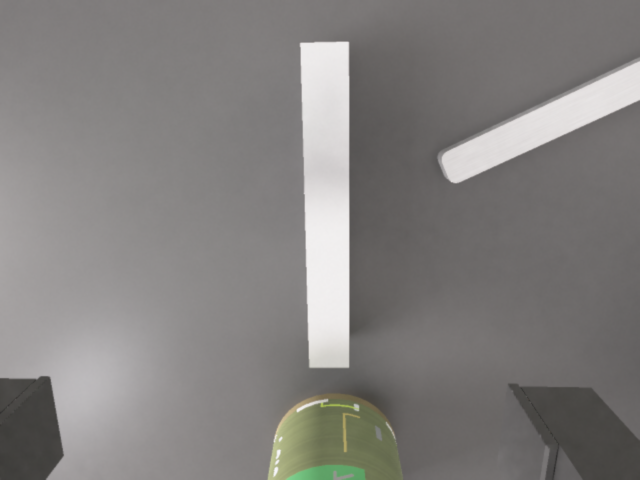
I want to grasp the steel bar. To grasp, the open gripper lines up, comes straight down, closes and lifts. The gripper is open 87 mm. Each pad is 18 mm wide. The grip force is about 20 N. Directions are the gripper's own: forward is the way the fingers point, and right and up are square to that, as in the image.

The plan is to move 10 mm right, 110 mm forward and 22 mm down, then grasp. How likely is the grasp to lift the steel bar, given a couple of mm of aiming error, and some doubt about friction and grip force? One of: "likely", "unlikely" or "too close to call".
too close to call
